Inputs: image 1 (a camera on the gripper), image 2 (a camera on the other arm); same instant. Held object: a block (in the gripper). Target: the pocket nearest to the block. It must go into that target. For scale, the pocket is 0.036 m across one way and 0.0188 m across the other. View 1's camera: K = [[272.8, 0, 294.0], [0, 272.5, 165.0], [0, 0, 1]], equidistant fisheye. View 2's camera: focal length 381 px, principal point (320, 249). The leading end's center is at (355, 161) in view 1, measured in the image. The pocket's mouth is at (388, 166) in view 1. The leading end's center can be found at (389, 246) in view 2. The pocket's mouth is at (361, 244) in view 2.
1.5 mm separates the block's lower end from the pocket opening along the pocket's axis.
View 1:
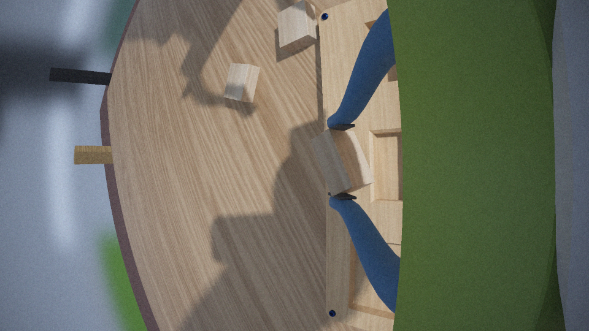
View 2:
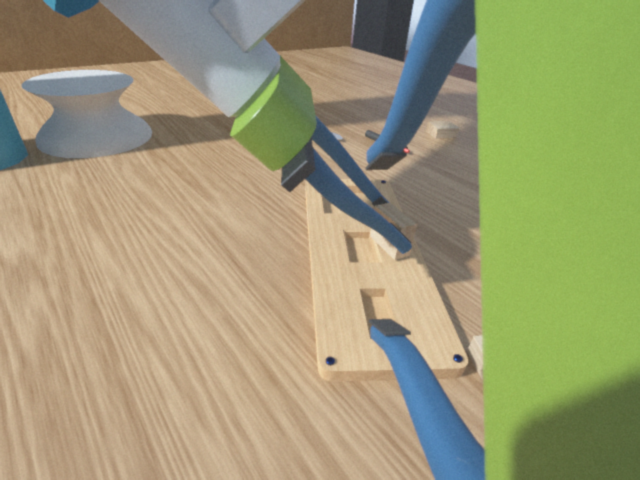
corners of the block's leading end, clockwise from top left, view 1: (336, 141), (354, 131), (375, 181), (356, 190)
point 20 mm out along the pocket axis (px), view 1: (373, 167)
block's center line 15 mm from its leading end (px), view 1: (341, 161)
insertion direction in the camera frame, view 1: [0.65, -0.02, 0.76]
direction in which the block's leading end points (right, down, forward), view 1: [0.65, -0.04, 0.76]
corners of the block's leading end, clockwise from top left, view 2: (370, 236), (384, 233), (409, 255), (394, 260)
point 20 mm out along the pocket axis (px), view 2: (365, 220)
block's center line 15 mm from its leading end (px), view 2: (392, 227)
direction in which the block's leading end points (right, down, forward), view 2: [-0.06, 0.81, 0.59]
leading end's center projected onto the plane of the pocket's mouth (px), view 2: (388, 247)
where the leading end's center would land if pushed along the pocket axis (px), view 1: (356, 161)
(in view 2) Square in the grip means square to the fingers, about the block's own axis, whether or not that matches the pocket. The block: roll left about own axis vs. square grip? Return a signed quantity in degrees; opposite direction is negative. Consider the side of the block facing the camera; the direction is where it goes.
-23
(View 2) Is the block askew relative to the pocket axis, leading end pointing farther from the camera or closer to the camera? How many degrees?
1 degree closer
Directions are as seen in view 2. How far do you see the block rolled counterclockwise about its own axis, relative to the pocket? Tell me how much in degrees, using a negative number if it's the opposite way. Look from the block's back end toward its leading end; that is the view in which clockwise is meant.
23
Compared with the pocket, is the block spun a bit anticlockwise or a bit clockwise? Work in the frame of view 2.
anticlockwise
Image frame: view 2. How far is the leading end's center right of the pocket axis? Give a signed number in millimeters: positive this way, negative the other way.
19
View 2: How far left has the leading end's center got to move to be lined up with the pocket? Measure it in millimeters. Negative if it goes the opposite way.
19
